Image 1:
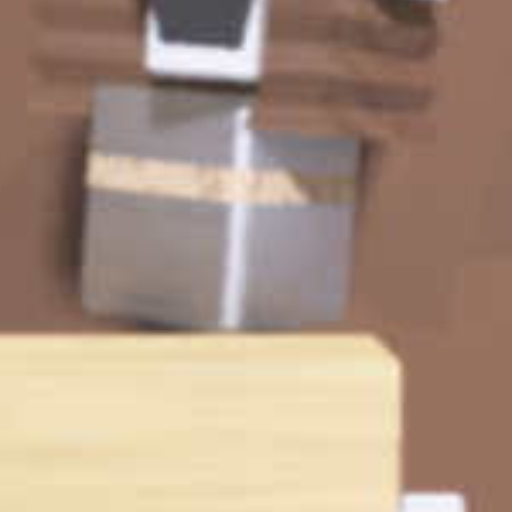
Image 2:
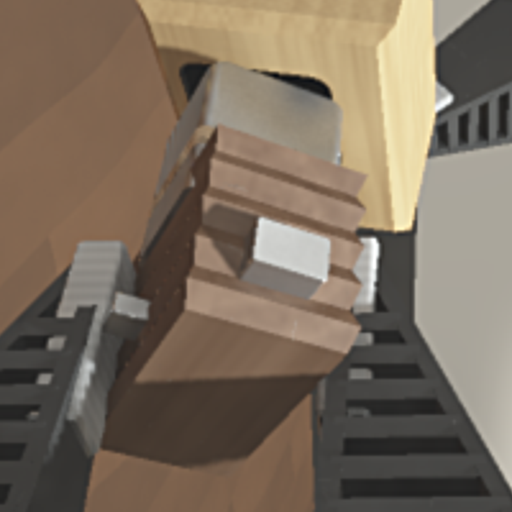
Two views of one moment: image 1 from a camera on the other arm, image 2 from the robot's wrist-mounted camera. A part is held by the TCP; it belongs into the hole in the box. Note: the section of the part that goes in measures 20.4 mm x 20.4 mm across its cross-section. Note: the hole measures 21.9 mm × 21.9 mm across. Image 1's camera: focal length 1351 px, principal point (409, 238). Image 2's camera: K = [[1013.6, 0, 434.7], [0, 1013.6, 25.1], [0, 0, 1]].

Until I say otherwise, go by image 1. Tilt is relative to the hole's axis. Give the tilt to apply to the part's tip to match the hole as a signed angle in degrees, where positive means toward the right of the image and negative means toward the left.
+3°
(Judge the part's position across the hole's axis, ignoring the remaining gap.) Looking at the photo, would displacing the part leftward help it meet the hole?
Yes
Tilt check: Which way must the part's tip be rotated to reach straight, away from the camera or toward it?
The tip must be rotated 11° toward the camera.
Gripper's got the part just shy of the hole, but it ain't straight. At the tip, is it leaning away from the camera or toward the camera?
Away
